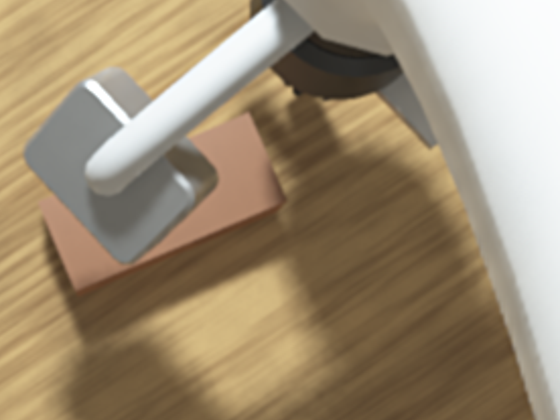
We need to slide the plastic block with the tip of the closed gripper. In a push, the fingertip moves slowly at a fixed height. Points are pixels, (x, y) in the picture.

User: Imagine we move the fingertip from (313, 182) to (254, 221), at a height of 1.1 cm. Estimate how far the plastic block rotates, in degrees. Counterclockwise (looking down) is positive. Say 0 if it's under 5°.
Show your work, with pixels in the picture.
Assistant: In the picture, it goes mostly left.
The center of mass is at (161, 206).
The push's line passes below the center of mass.
Pushing left, below the center of mass, turns it clockwise.
Answer: -11
